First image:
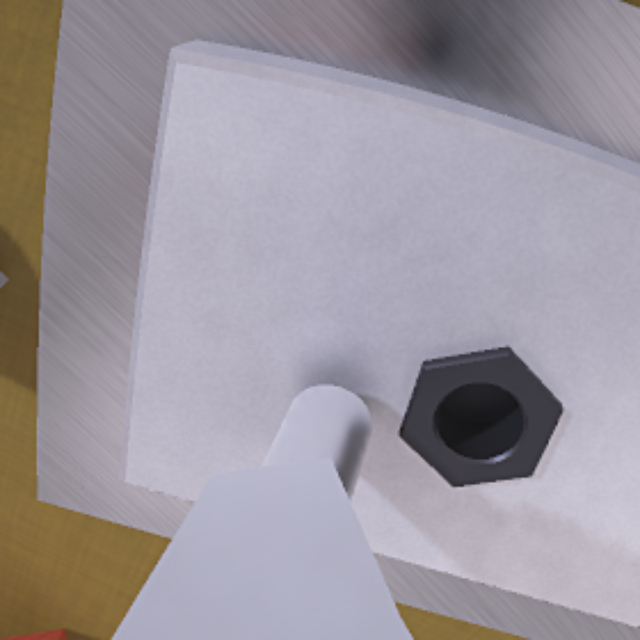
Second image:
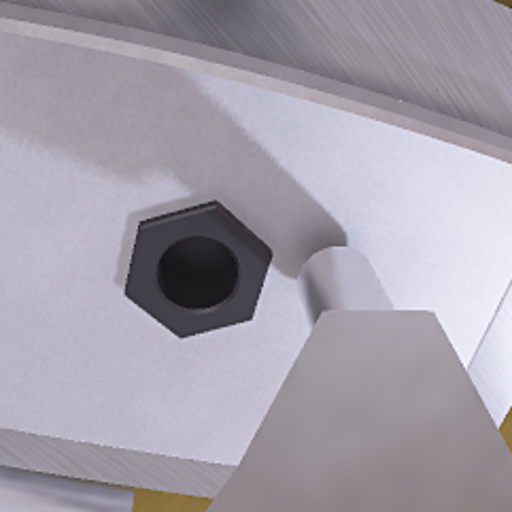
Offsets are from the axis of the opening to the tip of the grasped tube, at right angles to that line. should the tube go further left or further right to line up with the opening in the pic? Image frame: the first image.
further right

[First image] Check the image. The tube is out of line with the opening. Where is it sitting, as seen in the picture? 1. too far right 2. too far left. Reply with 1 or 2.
2

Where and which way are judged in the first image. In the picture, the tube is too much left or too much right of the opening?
Too much left

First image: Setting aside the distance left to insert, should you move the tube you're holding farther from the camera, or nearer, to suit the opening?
Nearer

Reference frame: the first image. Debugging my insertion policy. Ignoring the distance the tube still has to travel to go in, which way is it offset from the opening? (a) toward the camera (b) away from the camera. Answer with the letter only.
b
